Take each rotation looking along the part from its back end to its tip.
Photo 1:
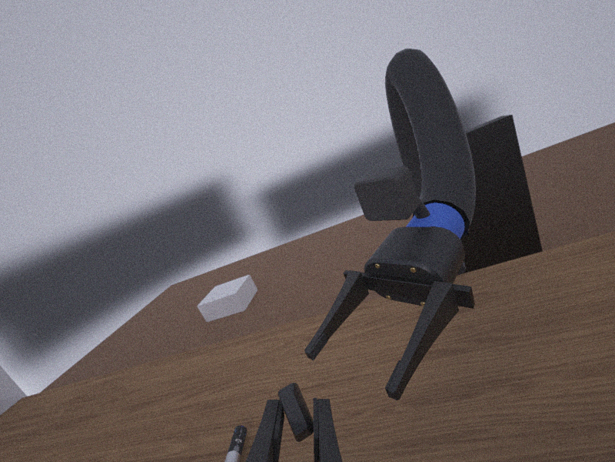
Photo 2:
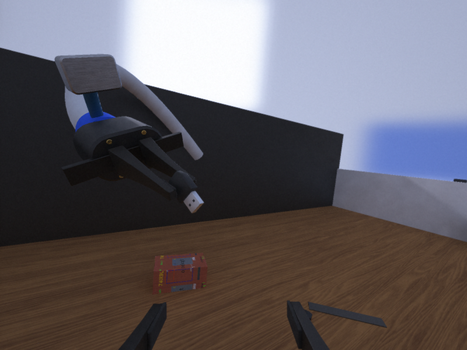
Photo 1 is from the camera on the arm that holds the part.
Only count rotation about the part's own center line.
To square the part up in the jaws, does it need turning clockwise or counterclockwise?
Clockwise

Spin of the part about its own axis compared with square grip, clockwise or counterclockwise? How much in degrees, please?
Counterclockwise, 27 deg
